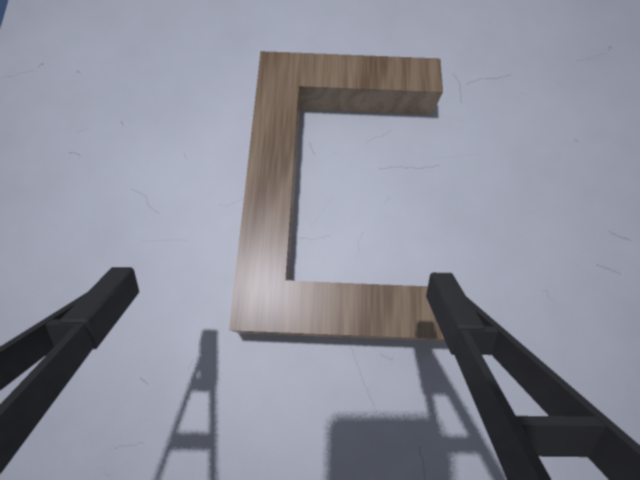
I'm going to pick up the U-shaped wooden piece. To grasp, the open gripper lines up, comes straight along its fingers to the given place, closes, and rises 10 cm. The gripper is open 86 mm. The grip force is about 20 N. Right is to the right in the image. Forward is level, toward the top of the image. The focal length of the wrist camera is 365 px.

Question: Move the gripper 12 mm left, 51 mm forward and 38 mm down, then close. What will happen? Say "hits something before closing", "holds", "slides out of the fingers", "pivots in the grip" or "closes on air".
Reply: closes on air

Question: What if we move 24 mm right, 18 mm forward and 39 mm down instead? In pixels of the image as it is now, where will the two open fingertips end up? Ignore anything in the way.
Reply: [246, 255] and [453, 259]

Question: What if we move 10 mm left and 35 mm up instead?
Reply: [10, 245] and [427, 252]

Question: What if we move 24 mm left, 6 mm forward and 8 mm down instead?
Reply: [79, 265] and [345, 270]

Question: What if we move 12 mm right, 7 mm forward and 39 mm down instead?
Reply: [214, 283] and [426, 286]
